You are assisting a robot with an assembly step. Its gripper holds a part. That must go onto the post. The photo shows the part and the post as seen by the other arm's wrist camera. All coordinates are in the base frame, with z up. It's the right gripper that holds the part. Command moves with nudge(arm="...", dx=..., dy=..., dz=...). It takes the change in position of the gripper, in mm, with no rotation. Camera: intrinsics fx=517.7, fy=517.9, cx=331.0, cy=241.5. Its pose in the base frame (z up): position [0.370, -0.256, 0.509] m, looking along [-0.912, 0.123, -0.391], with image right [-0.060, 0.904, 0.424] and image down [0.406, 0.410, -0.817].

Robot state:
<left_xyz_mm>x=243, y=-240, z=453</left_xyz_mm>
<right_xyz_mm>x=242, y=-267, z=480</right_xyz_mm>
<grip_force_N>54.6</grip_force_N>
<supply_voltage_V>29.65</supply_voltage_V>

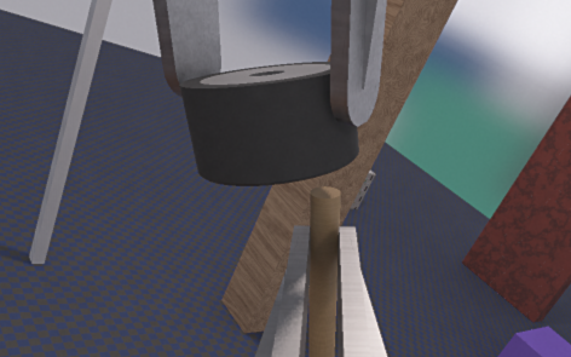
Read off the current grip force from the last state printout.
54.6 N
